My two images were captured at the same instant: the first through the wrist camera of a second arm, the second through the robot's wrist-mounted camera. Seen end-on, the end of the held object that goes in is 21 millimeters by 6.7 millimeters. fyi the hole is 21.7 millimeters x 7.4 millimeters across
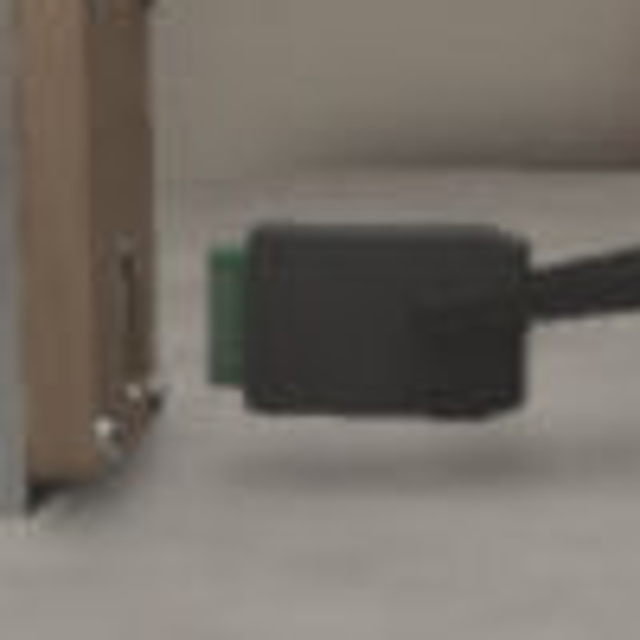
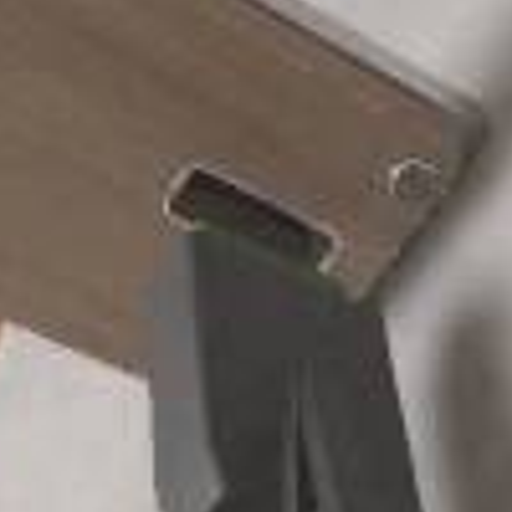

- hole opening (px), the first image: (132,321)
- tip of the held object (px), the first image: (212,315)
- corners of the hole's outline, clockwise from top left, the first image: (125,250), (134,245), (138,389), (128,397)
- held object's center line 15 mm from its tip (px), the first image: (313,318)
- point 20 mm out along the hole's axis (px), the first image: (266,319)
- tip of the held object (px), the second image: (261,269)
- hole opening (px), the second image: (253,225)
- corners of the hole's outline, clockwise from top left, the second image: (193,163), (341,239), (310,282), (163,210)
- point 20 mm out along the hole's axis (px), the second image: (266,318)
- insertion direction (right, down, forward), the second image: [-0.12, -0.69, 0.71]
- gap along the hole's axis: 11.8 mm
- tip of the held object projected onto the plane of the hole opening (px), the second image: (253,216)
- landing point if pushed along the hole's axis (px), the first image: (133,316)
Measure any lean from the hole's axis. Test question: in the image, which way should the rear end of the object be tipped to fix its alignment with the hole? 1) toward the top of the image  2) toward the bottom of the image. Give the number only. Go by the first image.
1
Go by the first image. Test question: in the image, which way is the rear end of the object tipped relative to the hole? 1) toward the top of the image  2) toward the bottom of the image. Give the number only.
2
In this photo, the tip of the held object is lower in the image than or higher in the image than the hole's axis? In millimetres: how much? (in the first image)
0.7 mm higher
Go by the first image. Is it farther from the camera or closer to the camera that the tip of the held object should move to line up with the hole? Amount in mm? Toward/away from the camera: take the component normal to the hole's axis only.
1.0 mm closer
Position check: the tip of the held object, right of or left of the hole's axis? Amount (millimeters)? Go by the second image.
0.2 mm right
